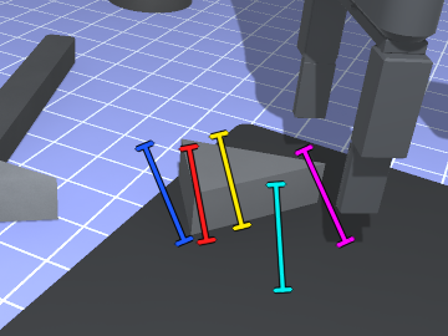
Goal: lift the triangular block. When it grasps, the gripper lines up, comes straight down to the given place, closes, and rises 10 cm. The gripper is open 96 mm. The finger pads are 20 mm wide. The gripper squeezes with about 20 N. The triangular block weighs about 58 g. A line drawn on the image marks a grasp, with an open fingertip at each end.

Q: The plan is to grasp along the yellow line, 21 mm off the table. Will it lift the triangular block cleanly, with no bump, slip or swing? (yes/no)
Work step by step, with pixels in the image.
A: Open fingertips: (218, 134) and (241, 226)
Way in: clear.
The fingers overlap it by 6 mm from their tips.
Width at the pads: 48 mm
Once gripped, the pads press on it about 20° from head-on.
Weight: about 58 g
Center of mass: (231, 184), 3 mm horizontally from the middle of where it's gripped
The pads can hold that.
Answer: yes
